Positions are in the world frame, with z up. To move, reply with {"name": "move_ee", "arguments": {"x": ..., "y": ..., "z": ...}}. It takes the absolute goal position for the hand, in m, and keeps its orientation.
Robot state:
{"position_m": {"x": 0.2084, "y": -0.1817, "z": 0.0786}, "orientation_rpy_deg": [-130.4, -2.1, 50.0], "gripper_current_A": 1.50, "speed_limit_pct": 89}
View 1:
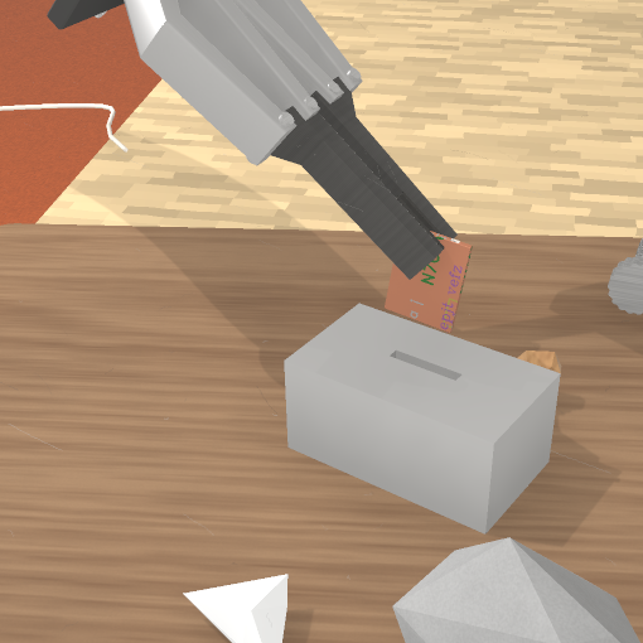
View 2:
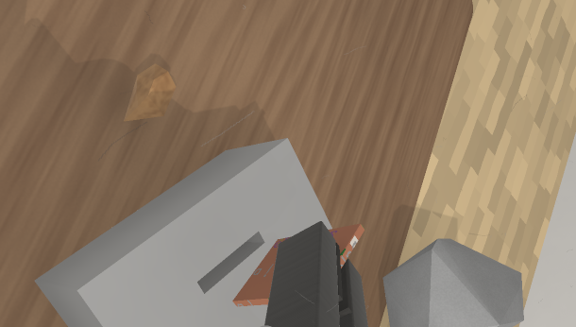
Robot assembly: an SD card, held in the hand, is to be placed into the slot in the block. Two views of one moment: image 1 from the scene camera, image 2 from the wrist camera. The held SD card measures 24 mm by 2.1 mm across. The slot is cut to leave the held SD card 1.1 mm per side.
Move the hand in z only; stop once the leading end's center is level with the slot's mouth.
{"name": "move_ee", "arguments": {"x": 0.2084, "y": -0.1817, "z": 0.0616}}
